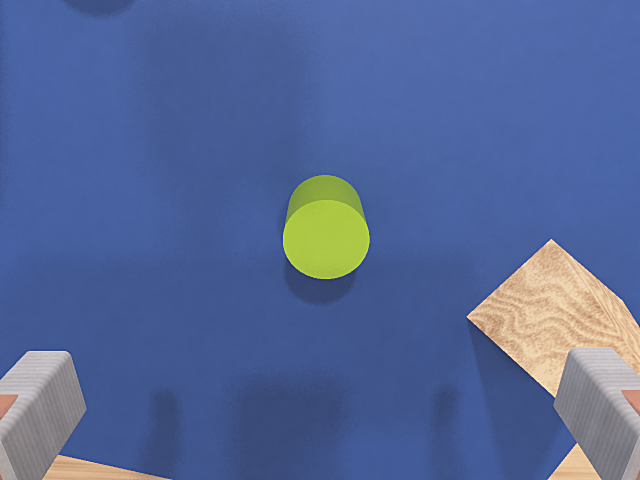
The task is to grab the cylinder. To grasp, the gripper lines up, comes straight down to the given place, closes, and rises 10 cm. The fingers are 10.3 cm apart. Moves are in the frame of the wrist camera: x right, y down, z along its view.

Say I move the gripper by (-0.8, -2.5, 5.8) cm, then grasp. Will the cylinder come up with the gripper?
Yes
